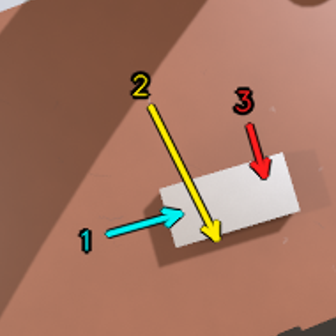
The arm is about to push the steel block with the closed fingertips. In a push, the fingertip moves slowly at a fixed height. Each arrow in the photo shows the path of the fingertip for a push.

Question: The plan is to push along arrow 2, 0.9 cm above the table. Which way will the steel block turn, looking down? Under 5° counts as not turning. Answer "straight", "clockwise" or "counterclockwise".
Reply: counterclockwise
